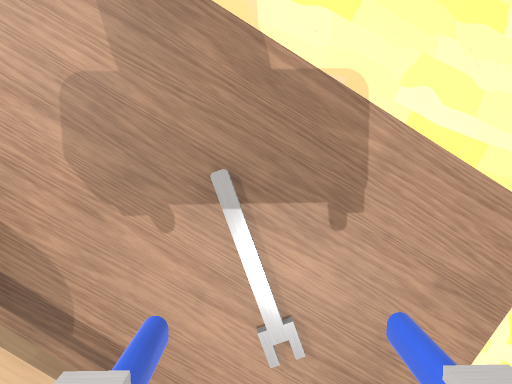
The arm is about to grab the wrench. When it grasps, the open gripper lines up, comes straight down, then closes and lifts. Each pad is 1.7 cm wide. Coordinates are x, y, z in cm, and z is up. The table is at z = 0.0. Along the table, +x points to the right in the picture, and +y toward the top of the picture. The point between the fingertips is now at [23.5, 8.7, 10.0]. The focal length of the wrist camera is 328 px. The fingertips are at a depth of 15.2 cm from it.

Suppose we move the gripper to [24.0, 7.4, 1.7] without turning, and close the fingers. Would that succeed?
No.

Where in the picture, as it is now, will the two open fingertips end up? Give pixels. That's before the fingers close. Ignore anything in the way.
[205, 288] and [346, 286]

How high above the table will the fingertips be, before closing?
1.7 cm

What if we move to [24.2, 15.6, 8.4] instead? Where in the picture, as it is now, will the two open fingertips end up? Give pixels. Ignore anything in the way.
[188, 179] and [393, 177]

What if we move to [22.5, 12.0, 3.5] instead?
[178, 231] and [333, 229]

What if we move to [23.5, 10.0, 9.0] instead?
[173, 295] and [378, 292]

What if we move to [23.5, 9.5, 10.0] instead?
[168, 315] and [386, 311]

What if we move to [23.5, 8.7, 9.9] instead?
[169, 330] and [384, 326]

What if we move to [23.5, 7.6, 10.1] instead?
[169, 354] and [385, 351]

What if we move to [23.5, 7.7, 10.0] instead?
[169, 352] and [385, 348]
